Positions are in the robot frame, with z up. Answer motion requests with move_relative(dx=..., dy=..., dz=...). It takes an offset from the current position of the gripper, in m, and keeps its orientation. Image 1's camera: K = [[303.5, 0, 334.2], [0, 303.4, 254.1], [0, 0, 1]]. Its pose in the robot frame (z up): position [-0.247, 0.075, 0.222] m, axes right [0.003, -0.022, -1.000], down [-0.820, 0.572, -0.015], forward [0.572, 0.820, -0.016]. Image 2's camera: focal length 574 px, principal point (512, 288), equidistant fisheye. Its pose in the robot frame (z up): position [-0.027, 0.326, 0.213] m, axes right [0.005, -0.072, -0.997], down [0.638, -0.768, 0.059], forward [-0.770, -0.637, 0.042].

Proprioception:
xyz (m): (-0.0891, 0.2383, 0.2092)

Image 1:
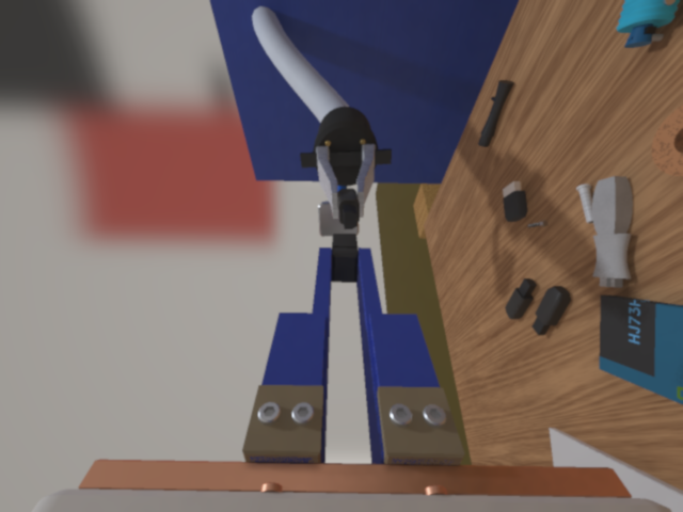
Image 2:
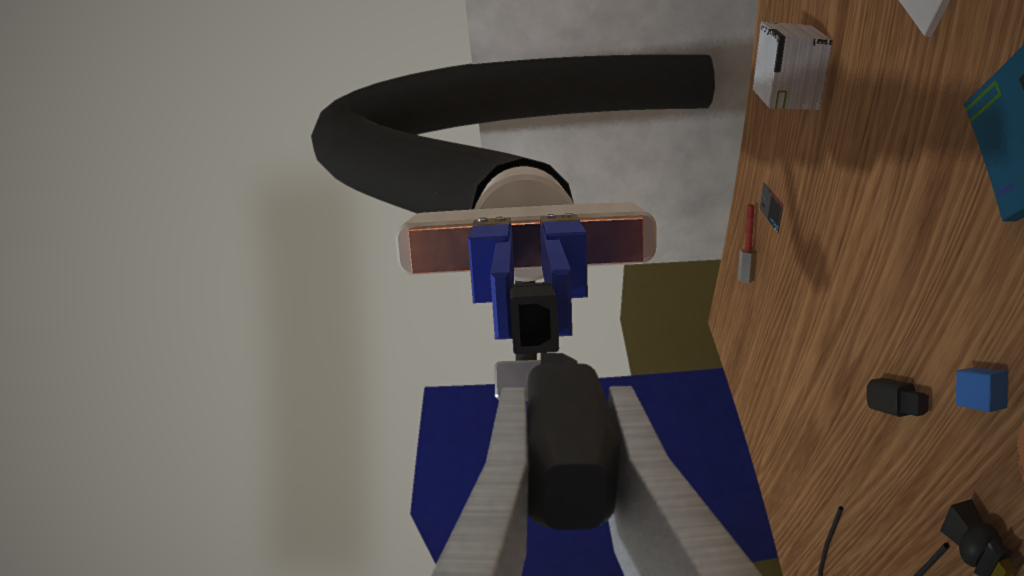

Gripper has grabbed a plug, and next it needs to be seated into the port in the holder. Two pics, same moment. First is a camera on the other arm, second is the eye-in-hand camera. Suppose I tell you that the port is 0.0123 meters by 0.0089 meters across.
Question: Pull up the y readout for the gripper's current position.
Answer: 0.2383 m
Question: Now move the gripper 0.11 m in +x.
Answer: move_relative(dx=0.1100, dy=0.0000, dz=0.0000)
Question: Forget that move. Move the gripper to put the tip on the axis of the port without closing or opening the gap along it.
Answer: move_relative(dx=-0.0031, dy=0.0054, dz=0.0040)
